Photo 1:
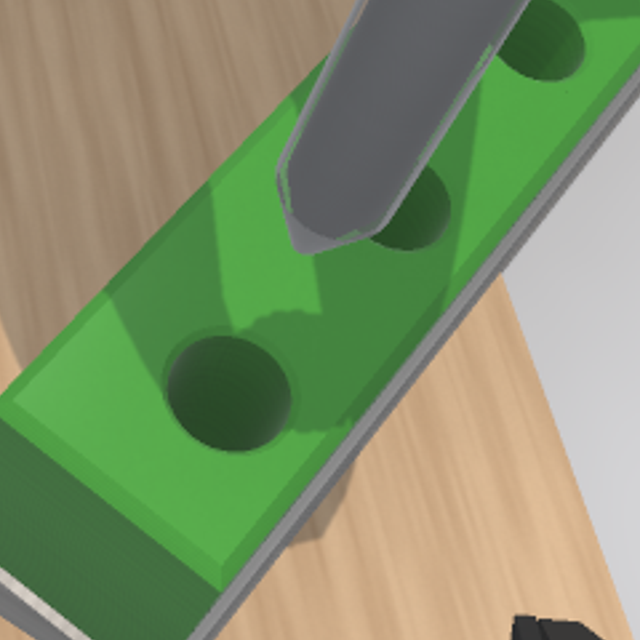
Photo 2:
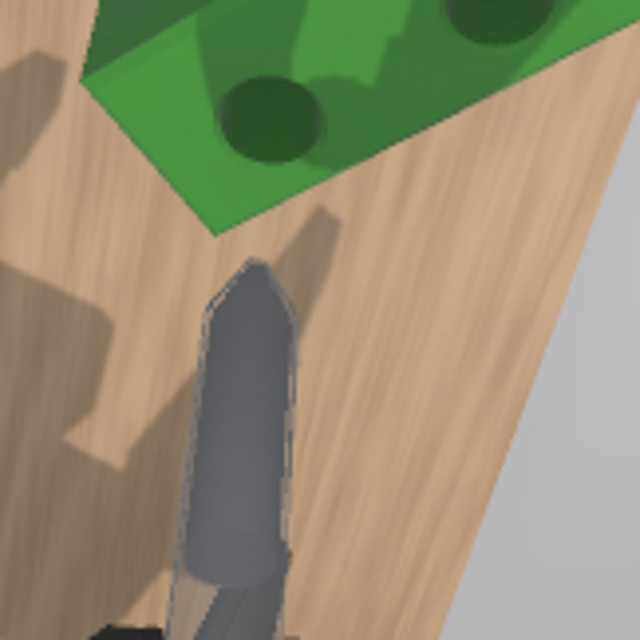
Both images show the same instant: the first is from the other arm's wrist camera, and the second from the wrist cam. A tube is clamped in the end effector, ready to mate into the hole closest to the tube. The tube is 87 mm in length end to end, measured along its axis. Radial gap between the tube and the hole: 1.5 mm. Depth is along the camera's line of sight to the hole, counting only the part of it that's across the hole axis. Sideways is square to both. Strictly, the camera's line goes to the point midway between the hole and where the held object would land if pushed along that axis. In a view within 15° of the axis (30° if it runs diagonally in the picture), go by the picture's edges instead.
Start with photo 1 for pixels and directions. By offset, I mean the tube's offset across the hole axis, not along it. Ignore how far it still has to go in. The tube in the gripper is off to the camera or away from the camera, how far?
Away from the camera, 1 mm.
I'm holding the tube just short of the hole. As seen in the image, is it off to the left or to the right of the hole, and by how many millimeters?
To the left, 1 mm
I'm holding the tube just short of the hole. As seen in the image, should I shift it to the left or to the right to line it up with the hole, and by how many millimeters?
To the right, 1 mm
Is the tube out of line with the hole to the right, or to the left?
left
